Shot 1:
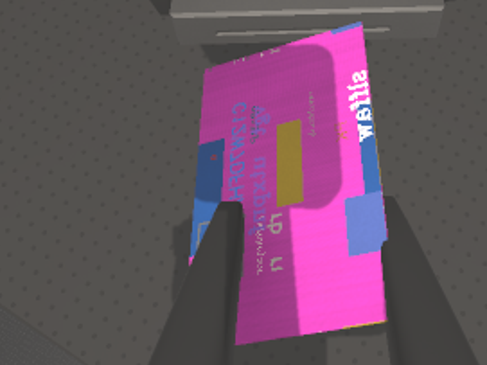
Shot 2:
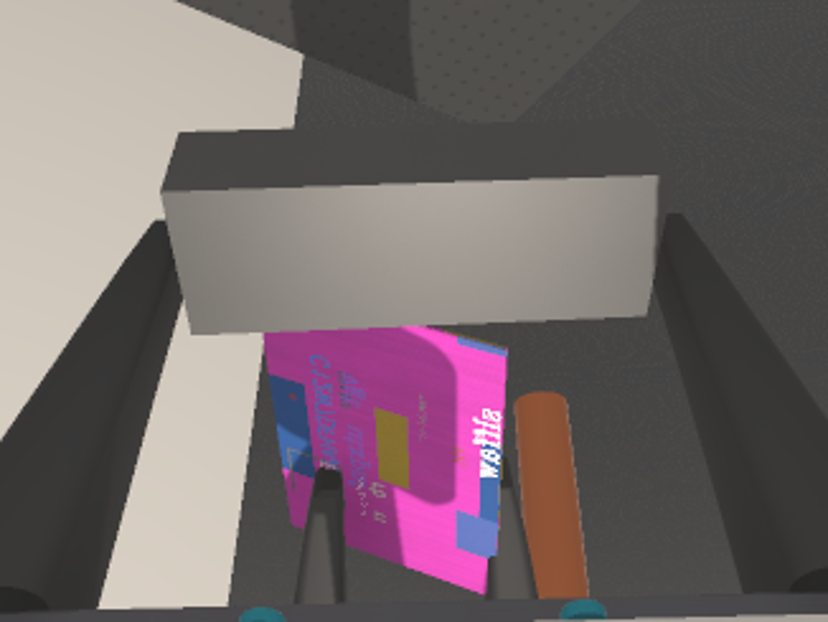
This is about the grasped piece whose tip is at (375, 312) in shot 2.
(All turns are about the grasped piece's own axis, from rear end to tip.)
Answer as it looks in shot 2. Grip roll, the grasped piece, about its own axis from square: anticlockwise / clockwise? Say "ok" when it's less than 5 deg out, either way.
clockwise

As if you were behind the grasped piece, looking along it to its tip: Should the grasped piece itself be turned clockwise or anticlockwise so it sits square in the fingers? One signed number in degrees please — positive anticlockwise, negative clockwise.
-23

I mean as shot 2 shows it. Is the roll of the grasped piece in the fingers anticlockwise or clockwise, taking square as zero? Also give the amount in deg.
clockwise, 23 deg
